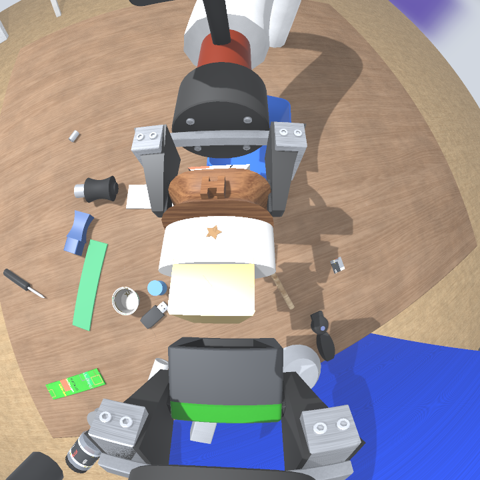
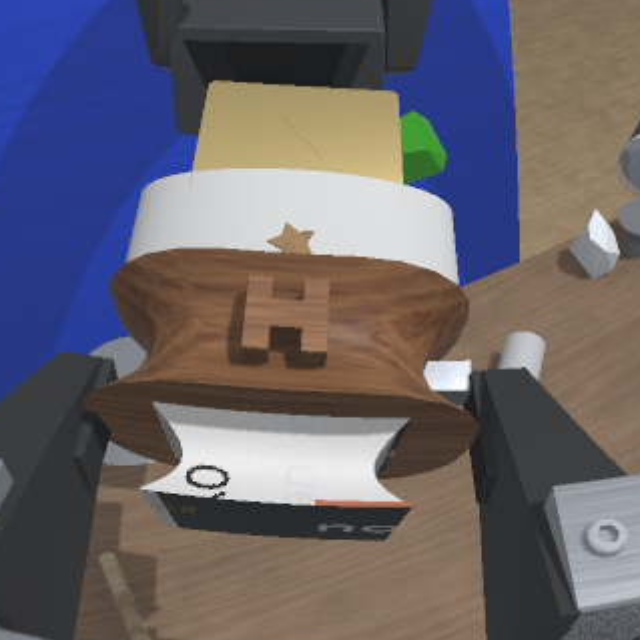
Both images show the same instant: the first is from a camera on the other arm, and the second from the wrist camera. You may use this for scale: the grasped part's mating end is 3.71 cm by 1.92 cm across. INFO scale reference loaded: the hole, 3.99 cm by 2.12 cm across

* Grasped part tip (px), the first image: (213, 319)
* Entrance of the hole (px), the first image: (226, 343)
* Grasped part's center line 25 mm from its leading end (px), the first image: (215, 269)
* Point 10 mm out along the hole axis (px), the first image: (226, 321)
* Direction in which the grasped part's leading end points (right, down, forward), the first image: [-0.01, 0.87, -0.49]
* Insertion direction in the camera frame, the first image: [0.00, 0.97, -0.23]
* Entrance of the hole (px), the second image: (276, 86)
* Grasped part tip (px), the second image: (302, 117)
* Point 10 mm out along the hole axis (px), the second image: (272, 109)
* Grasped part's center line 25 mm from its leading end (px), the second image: (295, 217)
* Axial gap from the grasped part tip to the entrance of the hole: 10.4 mm
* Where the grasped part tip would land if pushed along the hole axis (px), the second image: (304, 92)
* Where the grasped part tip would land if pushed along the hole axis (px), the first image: (213, 342)

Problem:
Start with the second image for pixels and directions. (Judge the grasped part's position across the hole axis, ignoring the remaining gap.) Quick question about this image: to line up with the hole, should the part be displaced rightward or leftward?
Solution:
It should be displaced leftward.

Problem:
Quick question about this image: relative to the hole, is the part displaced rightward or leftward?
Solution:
It's displaced rightward.

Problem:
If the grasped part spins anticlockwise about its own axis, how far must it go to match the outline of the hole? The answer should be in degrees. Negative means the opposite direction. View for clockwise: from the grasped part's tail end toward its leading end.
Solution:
3

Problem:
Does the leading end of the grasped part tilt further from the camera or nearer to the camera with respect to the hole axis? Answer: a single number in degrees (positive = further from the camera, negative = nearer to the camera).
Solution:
-16

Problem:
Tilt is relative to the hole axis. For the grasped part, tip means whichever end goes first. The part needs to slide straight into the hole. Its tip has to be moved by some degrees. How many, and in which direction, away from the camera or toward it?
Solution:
16 degrees, away from the camera.
